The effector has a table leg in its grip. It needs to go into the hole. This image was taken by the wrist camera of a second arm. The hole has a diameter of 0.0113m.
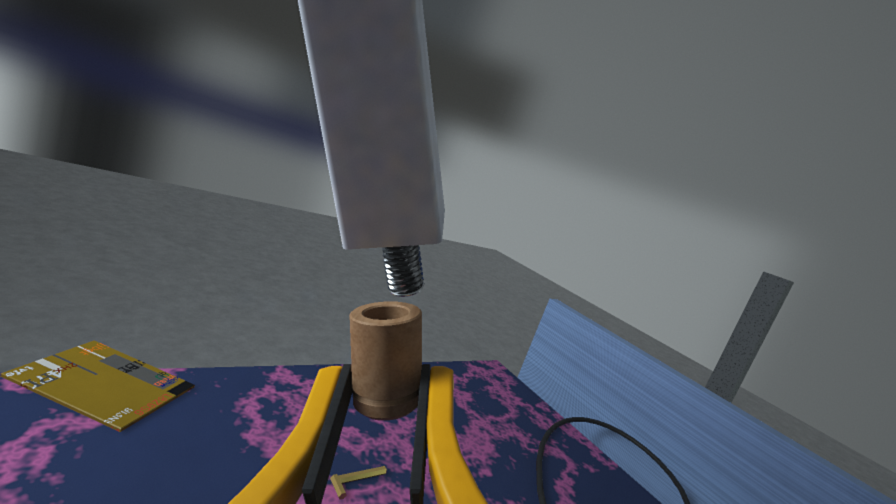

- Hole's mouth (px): (386, 311)
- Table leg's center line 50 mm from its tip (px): (379, 94)
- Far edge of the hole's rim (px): (386, 304)
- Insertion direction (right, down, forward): [-0.01, 0.98, 0.17]
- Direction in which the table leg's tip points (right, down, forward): [0.07, 0.90, 0.43]
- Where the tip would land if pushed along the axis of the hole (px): (406, 300)
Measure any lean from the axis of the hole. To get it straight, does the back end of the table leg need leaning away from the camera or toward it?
Away from the camera
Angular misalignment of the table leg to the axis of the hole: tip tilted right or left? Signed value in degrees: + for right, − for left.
7
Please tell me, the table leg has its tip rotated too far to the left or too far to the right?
Too far to the right.
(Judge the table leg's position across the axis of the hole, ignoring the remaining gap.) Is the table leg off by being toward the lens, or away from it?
Away from the lens, 9 mm.
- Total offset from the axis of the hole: 11 mm
